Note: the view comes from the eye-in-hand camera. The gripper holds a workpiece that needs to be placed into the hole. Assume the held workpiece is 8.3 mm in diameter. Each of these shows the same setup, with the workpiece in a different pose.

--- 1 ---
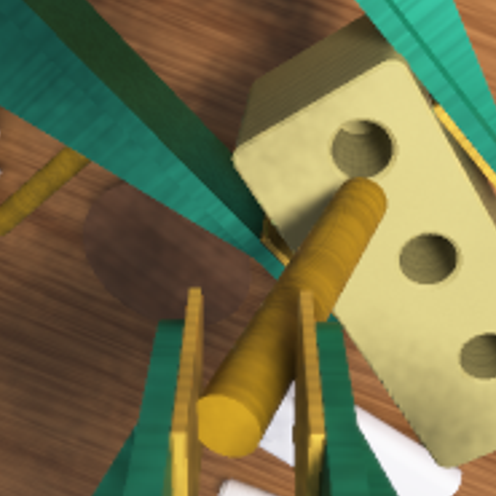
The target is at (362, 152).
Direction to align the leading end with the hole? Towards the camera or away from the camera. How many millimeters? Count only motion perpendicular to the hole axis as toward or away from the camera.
Towards, 7.8 mm
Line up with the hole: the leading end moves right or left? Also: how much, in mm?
Right, 0.5 mm
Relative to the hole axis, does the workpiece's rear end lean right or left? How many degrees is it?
Left, 16°
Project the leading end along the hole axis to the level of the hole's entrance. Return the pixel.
(361, 198)
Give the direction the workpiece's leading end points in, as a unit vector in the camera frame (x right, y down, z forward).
[0.33, -0.51, 0.79]

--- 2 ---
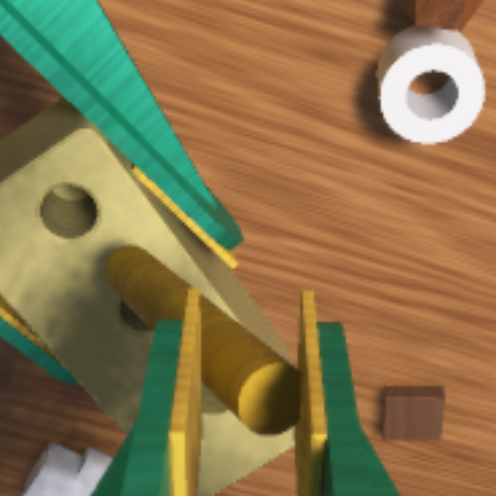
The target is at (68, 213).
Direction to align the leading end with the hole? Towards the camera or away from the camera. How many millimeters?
Towards, 5.4 mm
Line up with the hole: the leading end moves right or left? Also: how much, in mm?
Left, 9.9 mm
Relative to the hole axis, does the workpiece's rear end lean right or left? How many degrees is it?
Right, 14°
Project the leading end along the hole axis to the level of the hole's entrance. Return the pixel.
(127, 245)
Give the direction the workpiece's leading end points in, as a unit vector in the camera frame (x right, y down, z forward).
[-0.39, -0.28, 0.88]

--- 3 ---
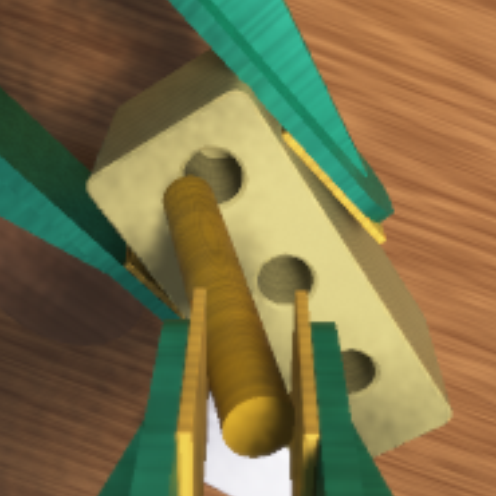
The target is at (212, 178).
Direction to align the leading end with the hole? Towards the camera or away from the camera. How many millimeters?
Towards, 3.8 mm
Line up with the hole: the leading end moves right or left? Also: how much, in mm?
Right, 3.4 mm
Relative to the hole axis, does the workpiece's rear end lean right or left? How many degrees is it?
Right, 11°
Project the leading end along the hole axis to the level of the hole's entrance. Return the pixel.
(189, 197)
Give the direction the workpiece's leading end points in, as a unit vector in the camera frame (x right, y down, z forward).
[-0.20, -0.52, 0.83]

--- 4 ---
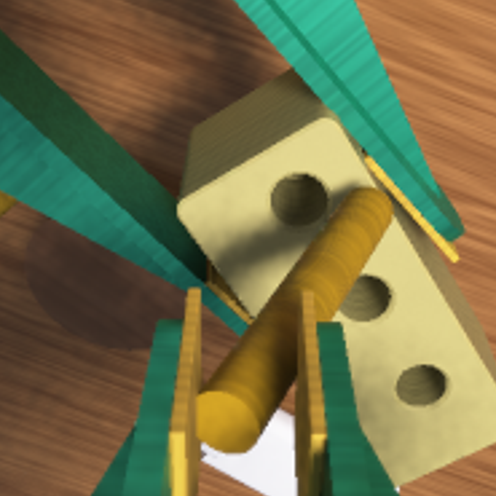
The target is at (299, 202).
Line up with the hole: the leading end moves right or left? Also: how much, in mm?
Left, 10.7 mm
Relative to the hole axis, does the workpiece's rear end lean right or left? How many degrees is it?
Left, 20°
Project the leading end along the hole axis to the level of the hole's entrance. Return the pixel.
(364, 195)
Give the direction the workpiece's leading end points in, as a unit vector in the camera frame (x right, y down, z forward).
[0.35, -0.48, 0.80]

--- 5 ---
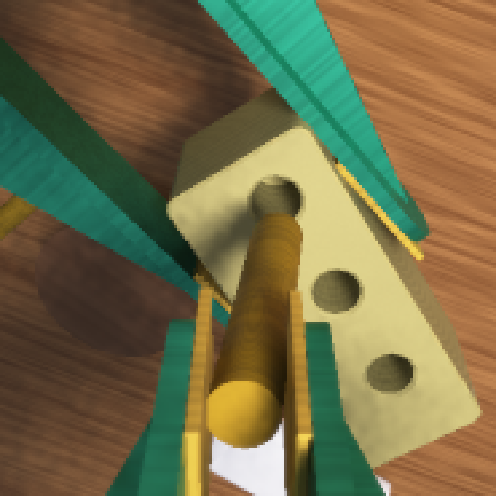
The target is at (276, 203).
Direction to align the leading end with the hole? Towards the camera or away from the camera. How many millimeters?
Away, 2.5 mm
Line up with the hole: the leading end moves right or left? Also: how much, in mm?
Left, 0.2 mm
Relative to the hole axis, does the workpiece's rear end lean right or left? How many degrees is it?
Left, 4°
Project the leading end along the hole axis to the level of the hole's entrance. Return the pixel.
(277, 190)
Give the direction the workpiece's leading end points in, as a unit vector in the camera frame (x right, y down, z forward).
[0.07, -0.40, 0.91]

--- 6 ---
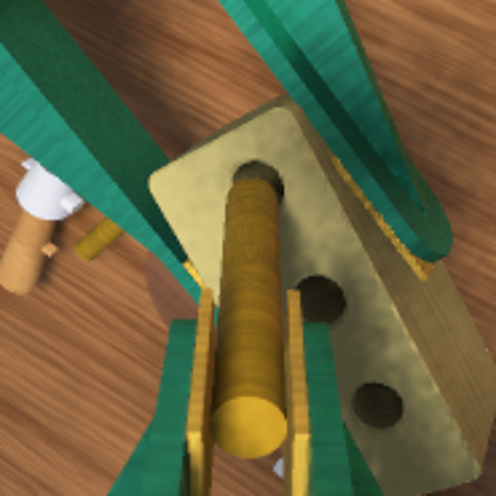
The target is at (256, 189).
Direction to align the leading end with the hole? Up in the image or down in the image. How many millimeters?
Down, 0.4 mm
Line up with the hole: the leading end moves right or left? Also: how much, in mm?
Left, 1.8 mm
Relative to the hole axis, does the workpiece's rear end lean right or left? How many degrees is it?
Right, 19°
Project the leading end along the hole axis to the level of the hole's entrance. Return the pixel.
(266, 188)
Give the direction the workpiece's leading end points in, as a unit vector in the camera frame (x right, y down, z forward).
[-0.01, -0.52, 0.85]

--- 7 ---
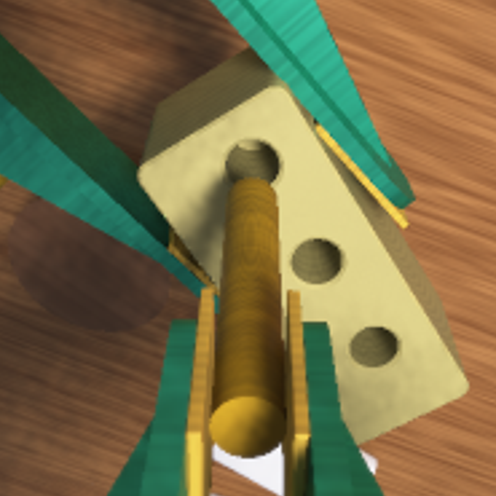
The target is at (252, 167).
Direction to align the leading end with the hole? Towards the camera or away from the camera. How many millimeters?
0.0 mm
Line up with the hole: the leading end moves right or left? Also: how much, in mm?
0.0 mm
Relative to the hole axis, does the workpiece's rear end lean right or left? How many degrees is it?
0°
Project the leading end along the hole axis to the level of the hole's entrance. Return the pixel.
(252, 167)
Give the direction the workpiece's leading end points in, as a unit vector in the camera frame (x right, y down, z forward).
[-0.01, -0.52, 0.85]

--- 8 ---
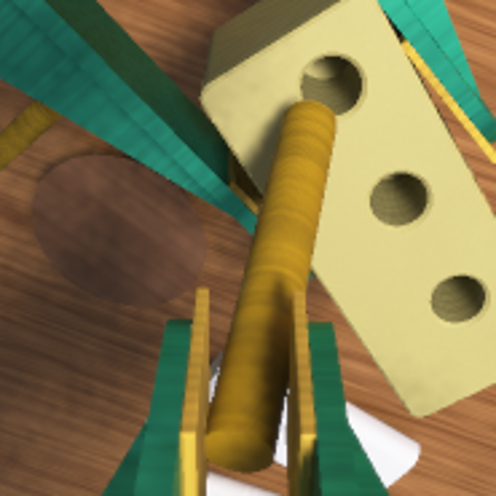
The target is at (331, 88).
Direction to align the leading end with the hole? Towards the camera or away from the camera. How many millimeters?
Towards, 3.0 mm
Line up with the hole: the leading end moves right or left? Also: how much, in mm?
Right, 4.2 mm
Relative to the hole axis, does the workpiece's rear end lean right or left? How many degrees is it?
Left, 13°
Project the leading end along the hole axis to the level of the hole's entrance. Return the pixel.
(308, 112)
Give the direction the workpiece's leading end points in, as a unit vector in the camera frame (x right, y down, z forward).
[0.16, -0.75, 0.64]
